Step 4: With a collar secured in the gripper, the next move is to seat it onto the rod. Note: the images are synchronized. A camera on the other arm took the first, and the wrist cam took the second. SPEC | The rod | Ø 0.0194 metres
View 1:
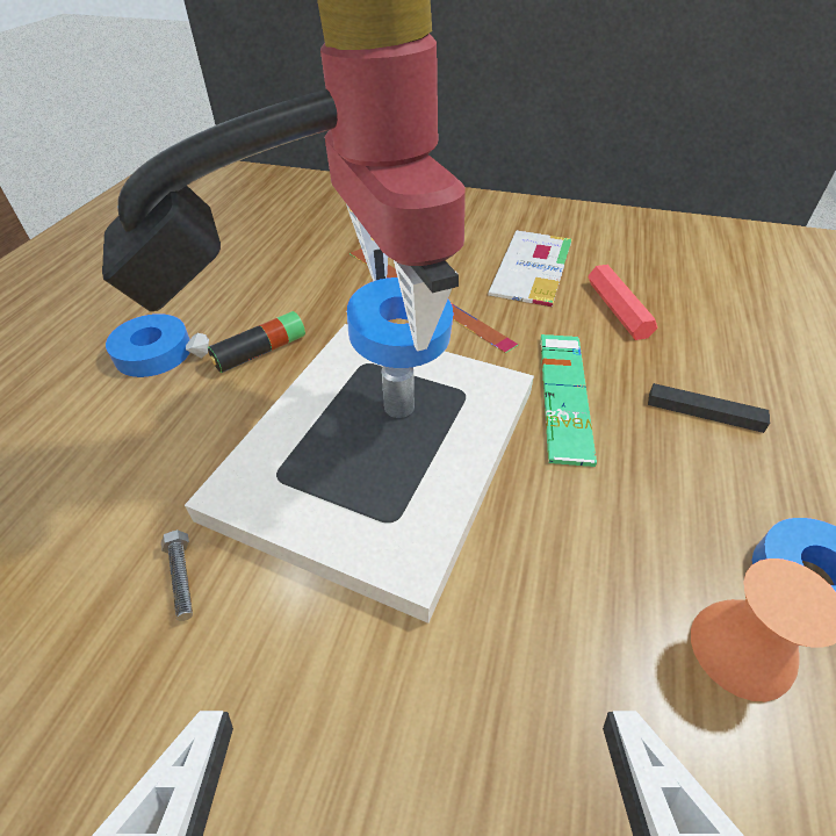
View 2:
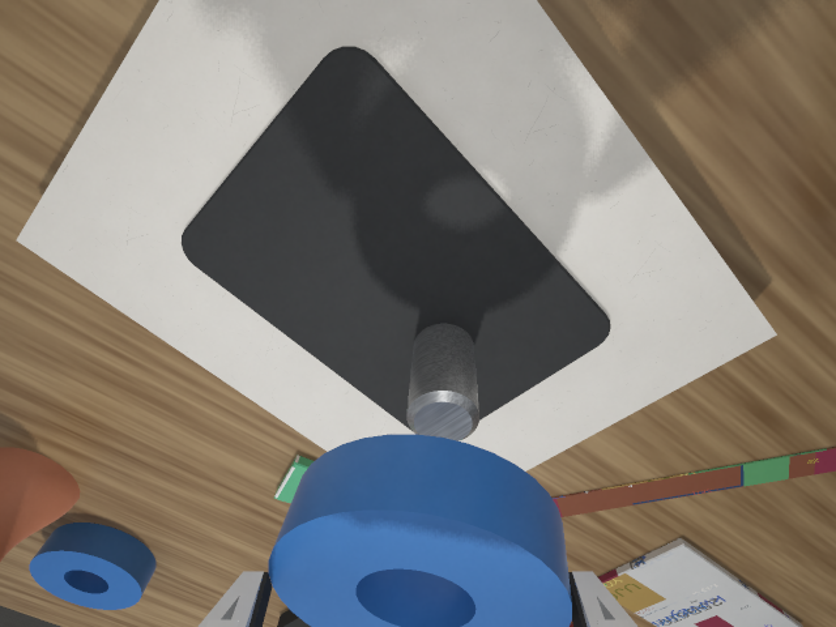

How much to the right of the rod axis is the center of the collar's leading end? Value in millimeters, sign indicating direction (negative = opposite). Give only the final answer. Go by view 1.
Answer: 2

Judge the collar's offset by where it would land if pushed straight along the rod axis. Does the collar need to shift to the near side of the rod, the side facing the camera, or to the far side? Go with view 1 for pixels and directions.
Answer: far

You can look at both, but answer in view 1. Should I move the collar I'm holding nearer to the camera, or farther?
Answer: I should move it farther.

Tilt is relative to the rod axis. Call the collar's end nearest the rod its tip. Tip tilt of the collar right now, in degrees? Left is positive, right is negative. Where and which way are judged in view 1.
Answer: +3°

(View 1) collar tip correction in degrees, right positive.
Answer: 3

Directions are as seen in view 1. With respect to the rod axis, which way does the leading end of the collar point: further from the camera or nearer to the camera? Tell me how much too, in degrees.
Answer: 4° further

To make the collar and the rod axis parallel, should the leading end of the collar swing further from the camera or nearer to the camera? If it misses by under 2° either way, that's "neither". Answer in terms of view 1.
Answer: Nearer

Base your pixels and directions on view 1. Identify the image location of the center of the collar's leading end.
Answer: (399, 332)

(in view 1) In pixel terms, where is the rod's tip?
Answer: (397, 368)

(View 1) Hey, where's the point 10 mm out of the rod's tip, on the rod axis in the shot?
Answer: (396, 355)

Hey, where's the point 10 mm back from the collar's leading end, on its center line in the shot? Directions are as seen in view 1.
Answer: (400, 318)

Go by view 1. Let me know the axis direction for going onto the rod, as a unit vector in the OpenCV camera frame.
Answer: [0.01, 0.69, 0.72]

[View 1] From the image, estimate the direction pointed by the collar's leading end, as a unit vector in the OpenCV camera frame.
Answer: [-0.05, 0.64, 0.77]

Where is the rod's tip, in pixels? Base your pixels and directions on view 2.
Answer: (442, 423)

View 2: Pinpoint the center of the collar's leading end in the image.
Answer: (425, 524)

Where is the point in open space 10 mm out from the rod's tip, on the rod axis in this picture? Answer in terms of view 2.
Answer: (442, 453)

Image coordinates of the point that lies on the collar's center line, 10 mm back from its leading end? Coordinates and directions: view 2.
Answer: (419, 571)

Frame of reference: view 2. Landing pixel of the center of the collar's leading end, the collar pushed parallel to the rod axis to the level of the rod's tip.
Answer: (429, 425)

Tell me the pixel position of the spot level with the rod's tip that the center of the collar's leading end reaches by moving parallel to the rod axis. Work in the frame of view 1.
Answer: (401, 371)
